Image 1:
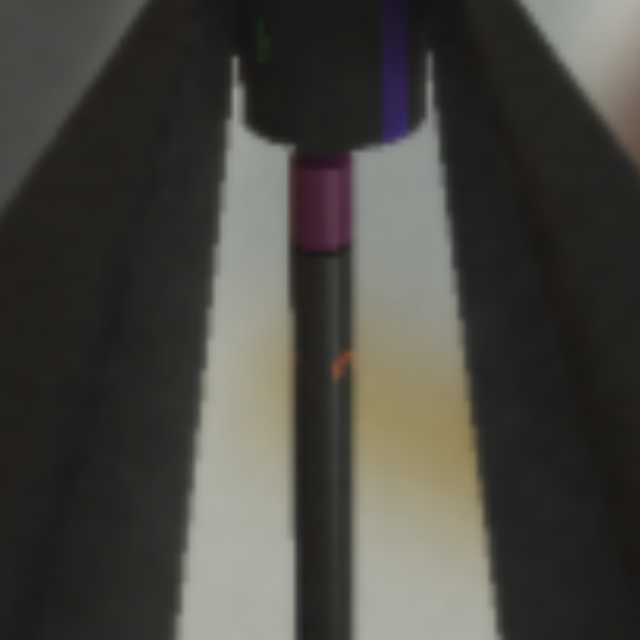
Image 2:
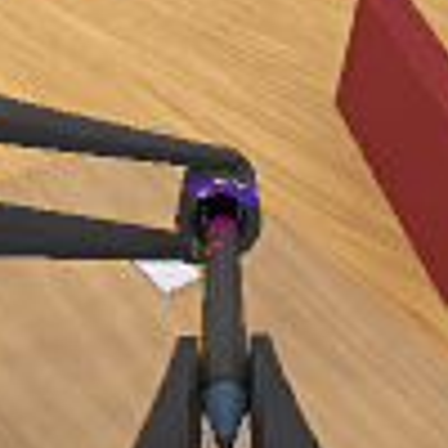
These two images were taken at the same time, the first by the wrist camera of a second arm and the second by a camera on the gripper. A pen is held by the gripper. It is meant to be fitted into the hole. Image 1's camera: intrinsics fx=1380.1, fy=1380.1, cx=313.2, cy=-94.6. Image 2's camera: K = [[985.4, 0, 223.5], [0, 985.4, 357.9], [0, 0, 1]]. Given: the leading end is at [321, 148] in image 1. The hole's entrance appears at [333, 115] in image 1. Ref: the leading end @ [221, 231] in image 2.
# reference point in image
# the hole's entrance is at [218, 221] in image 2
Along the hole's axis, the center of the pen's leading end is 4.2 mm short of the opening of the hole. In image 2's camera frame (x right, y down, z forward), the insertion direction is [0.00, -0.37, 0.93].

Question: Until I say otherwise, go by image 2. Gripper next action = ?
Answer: It's lined up and straight, so slide it straight in.
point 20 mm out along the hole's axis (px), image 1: [334, 286]
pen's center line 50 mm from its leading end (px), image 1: [324, 550]
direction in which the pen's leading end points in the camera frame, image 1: [-0.01, -0.97, -0.23]
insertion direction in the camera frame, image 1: [-0.01, -0.98, -0.22]
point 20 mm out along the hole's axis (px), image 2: [218, 244]
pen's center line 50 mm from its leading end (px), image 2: [223, 302]
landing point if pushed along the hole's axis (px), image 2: [221, 227]
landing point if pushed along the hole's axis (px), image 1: [321, 112]
